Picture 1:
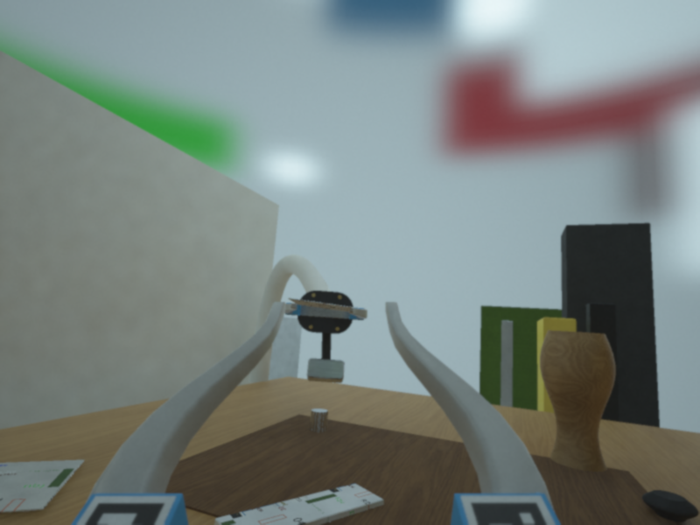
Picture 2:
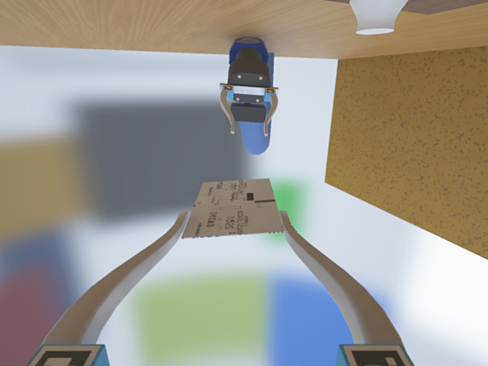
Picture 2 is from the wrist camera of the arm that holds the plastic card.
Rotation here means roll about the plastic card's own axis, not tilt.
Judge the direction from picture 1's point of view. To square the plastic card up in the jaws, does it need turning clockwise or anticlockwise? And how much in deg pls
4° anticlockwise
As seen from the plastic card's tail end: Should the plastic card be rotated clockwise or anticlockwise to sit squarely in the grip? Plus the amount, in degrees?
4° clockwise
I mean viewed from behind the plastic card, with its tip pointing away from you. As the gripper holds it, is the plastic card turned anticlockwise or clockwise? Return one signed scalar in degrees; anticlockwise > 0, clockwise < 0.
4
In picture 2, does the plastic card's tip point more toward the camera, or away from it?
Away
